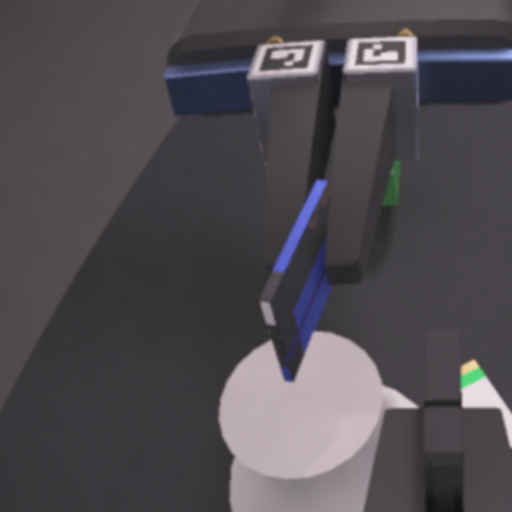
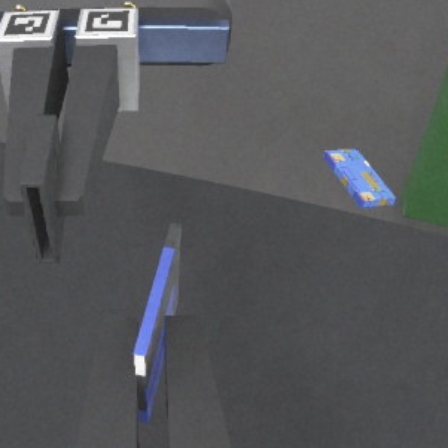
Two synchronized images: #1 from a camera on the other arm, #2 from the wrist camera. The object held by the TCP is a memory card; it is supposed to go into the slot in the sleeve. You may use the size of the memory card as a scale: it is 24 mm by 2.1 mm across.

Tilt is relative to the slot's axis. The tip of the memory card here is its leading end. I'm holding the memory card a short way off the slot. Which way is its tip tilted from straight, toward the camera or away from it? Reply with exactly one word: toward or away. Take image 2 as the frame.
away

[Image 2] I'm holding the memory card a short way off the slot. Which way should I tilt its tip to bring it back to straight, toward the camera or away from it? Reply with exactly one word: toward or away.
toward

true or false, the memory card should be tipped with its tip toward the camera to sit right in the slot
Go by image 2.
true

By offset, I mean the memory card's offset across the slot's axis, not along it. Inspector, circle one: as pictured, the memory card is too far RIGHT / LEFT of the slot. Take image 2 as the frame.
Right

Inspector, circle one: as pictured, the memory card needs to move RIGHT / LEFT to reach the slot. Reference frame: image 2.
Left

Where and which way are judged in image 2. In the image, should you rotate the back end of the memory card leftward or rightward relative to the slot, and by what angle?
Rightward, 12°

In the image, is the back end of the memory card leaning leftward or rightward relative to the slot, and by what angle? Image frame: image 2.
Leftward, 12°

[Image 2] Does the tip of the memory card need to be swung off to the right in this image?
No.
